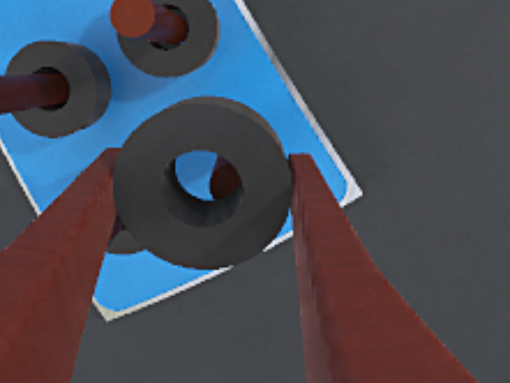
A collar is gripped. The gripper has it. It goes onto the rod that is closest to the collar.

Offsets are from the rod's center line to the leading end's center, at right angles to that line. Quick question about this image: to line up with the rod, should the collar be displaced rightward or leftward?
It should be displaced rightward.

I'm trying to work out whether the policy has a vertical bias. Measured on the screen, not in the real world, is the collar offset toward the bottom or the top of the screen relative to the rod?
Top

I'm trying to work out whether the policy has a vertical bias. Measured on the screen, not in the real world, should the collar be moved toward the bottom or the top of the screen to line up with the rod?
Bottom

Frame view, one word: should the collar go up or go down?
down
